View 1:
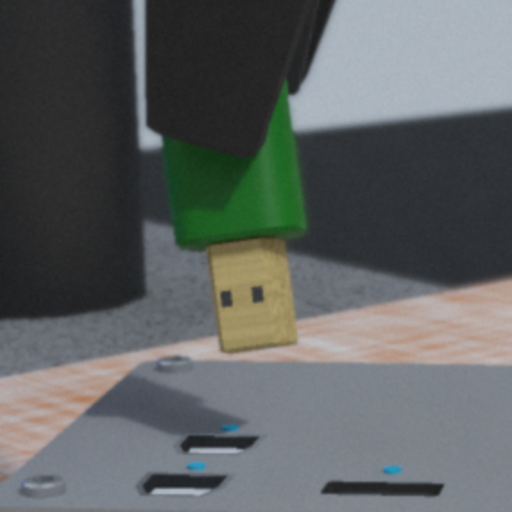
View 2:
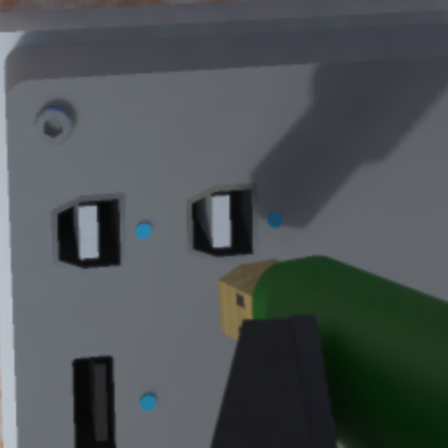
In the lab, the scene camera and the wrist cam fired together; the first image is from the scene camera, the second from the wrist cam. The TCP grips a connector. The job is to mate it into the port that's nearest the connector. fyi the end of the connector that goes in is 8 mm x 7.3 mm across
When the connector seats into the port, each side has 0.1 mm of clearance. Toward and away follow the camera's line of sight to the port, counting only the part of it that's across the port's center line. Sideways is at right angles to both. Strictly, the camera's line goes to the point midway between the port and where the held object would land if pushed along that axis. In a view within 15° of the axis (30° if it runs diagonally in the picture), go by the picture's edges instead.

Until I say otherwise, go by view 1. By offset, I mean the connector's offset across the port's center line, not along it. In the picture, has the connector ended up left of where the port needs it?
No
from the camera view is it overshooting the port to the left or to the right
to the right
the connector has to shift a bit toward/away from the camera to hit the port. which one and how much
away, 1 mm
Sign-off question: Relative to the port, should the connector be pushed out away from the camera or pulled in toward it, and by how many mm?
Out away from the camera, 1 mm
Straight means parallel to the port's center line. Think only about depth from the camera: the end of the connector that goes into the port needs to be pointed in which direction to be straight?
Away from the camera
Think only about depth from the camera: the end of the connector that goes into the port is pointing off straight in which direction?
Toward the camera
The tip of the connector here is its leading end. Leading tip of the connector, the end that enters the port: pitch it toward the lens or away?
Away
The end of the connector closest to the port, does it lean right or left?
It leans right.
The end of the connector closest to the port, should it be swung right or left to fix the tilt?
It should be swung left.
